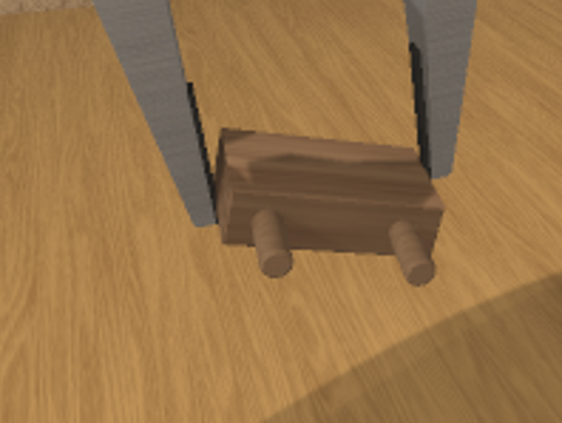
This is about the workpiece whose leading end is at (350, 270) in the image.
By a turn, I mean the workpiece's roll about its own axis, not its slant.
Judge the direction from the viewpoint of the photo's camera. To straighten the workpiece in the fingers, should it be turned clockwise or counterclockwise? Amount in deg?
18.4° counterclockwise
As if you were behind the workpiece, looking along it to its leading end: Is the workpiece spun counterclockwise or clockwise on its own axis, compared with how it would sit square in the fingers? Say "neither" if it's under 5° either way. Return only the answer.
Counterclockwise
